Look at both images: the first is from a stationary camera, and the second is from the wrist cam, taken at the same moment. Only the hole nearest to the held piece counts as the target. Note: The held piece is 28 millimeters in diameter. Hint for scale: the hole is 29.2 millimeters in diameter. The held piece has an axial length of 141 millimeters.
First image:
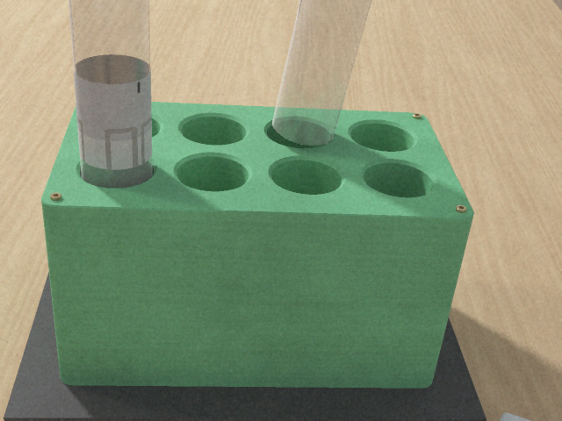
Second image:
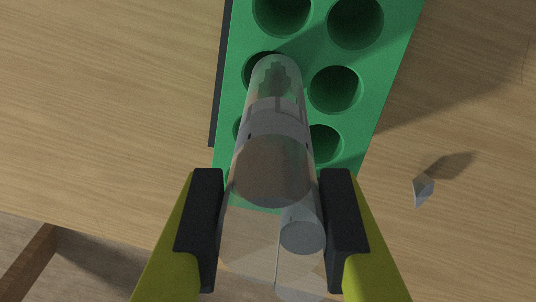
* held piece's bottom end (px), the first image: (302, 130)
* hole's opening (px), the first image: (299, 131)
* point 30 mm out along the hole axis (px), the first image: (305, 69)
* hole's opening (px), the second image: (269, 76)
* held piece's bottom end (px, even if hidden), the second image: (276, 78)
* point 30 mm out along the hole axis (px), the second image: (263, 100)
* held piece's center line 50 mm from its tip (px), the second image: (275, 111)
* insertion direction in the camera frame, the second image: [0.10, -0.55, 0.83]
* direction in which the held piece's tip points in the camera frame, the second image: [0.03, -0.45, 0.89]
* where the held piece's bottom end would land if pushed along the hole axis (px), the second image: (276, 76)
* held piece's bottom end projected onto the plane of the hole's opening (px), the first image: (302, 136)
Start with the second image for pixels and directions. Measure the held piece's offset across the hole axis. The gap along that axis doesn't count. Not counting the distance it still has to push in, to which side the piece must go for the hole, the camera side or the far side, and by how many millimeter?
To the far side, 1.0 mm.
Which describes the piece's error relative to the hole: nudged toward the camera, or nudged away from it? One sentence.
It's nudged toward the camera.
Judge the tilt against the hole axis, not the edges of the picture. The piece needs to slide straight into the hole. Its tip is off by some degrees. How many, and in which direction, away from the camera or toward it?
7 degrees, away from the camera.
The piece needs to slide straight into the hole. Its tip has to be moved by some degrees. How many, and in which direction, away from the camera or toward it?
7 degrees, toward the camera.
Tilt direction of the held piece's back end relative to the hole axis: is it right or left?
right
